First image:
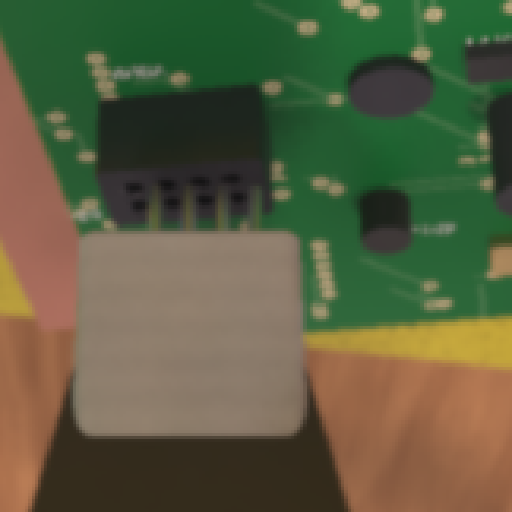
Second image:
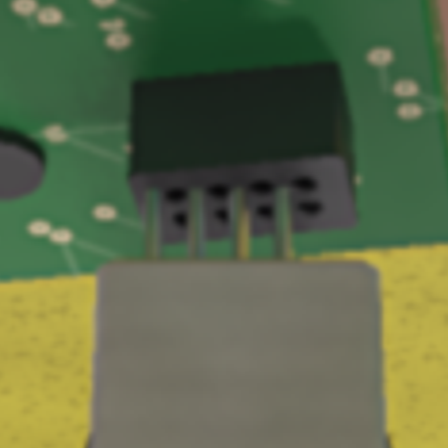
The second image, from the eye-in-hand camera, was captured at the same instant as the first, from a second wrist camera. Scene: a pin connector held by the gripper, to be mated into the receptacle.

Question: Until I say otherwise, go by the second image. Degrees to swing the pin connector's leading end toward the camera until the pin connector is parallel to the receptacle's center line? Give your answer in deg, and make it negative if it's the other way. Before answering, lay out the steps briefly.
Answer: If it were straight, the pin connector would be seen about 56° from end-on
It's seen about 59° from end-on
Its tail end leans 59 - 56 = 3° away from the camera, so its leading end points toward the camera
Answer: -3
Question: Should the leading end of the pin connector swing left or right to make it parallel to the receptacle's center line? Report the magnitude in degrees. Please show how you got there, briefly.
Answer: Leading end at (217,203)
10 mm back along its center line: (218,353)
If it were straight, that would be at (216,349)
The difference has a component of 1.6 px right
At about 17.44 px/mm, that's 1.6 / 17.44 = 0.1 mm
Its tail end leans asin(0.1 / 10) = 1° that way, so its leading end points left
Answer: 1° right
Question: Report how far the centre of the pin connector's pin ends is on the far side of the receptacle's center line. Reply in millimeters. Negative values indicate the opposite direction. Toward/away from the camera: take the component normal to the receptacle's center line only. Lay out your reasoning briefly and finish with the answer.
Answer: The second image: leading end at (217,203), receptacle at (243,202)
The first image: leading end at (205,198), receptacle at (185,193)
Let g be the gap along the axis, d the offset away from the second image's camera, and s the offset to the right in the second image
s ≈ -1.6 mm
In the second image it looks 0.1 mm out along the axis: 0.83 g + 0.55 d = 0.1
In the first image it looks 0.4 mm out along the axis: 0.84 g - 0.55 d = 0.4
Solving: g = 0.3 mm, d = -0.3 mm
Answer: -0.3
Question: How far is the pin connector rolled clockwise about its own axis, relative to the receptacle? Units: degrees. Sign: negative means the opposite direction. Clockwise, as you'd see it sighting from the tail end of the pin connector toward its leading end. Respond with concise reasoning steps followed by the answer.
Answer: Across its leading end, its midline runs from (147,204) to (288,203)
Matched to the receptacle, that would run from (148,209) to (287,197)
So it's rolled about 9° clockwise
Answer: 9
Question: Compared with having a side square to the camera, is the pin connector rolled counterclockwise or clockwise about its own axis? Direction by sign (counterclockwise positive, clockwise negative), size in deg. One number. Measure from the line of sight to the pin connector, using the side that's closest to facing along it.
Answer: 0
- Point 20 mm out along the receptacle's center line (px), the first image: (185,428)
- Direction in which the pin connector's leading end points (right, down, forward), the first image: [0.01, -0.80, 0.60]
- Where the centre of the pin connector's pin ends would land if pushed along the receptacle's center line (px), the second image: (217,199)
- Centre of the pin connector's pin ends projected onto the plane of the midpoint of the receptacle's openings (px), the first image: (205,195)
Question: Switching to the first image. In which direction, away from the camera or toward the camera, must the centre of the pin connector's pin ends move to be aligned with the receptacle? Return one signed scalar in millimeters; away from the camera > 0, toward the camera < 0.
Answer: -0.3
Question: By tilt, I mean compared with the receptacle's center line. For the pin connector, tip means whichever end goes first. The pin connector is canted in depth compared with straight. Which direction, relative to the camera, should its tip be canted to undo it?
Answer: Toward the camera
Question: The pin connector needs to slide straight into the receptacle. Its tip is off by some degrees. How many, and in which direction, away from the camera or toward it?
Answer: 3 degrees, away from the camera.
